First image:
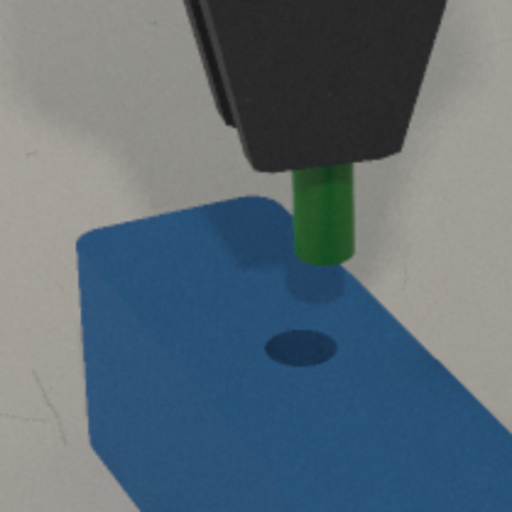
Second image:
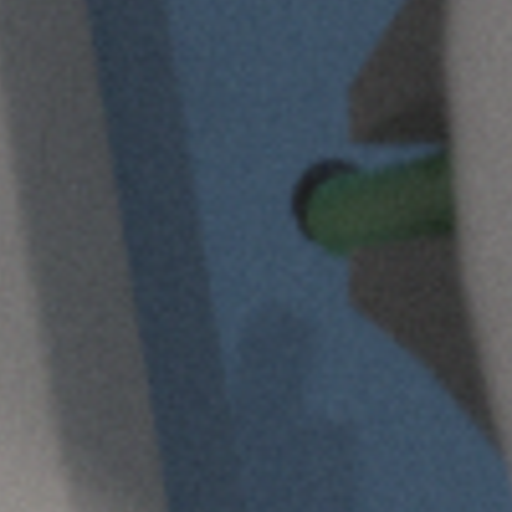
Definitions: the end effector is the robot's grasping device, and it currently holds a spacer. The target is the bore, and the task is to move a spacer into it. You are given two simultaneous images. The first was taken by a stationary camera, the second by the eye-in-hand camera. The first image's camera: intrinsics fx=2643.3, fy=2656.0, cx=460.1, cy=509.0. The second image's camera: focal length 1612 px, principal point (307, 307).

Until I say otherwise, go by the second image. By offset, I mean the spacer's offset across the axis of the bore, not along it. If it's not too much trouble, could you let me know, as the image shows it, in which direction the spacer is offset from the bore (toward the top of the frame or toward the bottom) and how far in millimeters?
Toward the bottom of the frame, 1.4 mm

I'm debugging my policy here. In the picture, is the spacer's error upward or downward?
Downward

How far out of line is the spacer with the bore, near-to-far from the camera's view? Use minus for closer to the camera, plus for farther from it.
-3.9 mm

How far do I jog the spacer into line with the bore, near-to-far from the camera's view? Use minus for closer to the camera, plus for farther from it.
+3.9 mm

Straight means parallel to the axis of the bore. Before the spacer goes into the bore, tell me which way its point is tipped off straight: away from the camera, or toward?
Toward

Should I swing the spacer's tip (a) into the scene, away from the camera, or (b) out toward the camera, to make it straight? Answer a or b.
a

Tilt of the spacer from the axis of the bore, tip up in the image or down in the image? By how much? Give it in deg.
Down, 2°
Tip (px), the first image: (324, 249)
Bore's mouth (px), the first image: (301, 347)
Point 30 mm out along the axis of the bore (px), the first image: (298, 126)
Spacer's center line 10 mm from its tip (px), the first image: (323, 177)
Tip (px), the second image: (346, 218)
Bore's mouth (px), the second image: (335, 203)
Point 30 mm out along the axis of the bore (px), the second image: (471, 186)
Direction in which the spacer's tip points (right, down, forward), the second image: [-0.37, 0.03, 0.93]
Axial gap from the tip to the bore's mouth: 12.1 mm
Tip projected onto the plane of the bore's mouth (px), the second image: (300, 222)
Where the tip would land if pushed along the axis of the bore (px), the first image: (325, 336)
